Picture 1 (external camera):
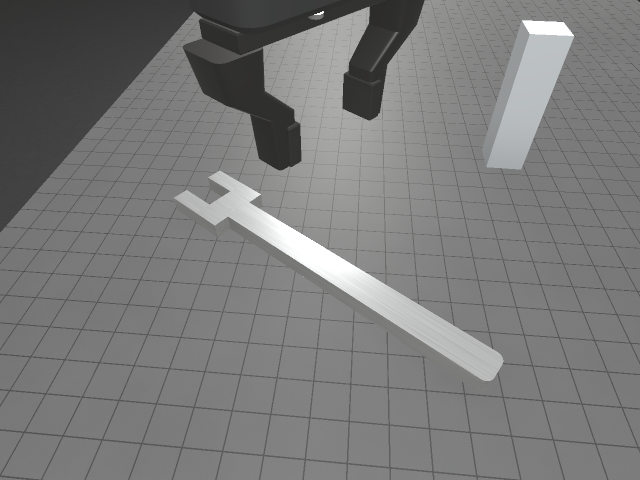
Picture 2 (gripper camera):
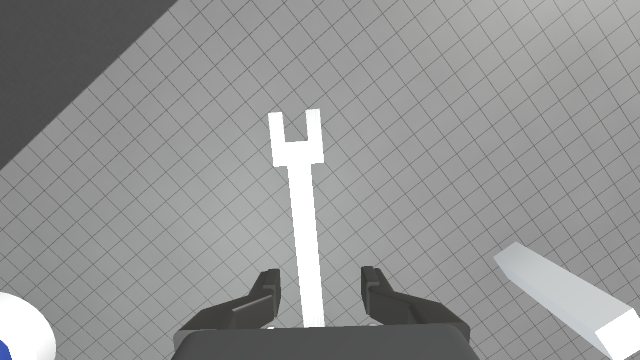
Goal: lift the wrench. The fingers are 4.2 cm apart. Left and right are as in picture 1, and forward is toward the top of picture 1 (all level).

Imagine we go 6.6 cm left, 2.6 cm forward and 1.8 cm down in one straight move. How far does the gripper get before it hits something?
All the way
